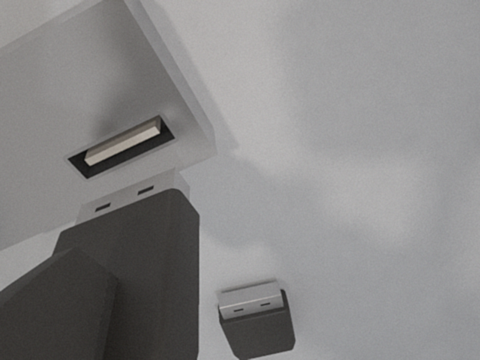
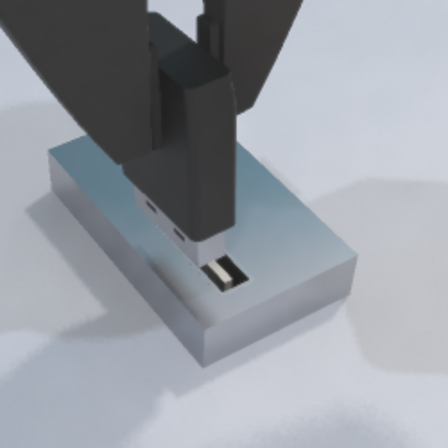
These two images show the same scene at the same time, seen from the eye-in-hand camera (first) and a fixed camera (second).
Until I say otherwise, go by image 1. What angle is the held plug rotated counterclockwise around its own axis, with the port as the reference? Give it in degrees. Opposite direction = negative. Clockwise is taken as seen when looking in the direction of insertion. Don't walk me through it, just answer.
0
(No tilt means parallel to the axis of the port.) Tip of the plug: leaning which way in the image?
Right
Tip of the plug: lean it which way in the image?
Left
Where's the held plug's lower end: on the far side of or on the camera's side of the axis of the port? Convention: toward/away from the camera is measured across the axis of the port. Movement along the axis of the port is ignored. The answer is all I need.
far side
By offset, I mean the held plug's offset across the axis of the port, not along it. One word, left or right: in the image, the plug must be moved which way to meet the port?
left
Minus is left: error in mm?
4.8 mm
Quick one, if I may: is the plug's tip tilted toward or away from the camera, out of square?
Toward
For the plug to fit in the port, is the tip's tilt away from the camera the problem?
No
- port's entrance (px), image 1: [121, 148]
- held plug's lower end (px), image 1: [135, 195]
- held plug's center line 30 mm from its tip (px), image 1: [110, 323]
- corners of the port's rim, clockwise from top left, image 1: [66, 158], [159, 114], [175, 138], [86, 179]
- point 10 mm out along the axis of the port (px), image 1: [115, 174]
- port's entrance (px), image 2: [203, 251]
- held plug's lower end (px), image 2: [179, 229]
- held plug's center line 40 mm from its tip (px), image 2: [170, 59]
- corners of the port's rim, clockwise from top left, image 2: [159, 223], [185, 212], [250, 279], [222, 293]
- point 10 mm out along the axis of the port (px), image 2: [205, 217]
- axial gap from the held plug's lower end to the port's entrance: 0.0101 m
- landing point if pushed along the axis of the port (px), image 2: [178, 264]
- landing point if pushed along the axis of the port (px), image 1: [139, 168]
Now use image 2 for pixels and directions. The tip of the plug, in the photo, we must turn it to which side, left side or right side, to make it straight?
left
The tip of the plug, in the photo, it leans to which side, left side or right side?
right
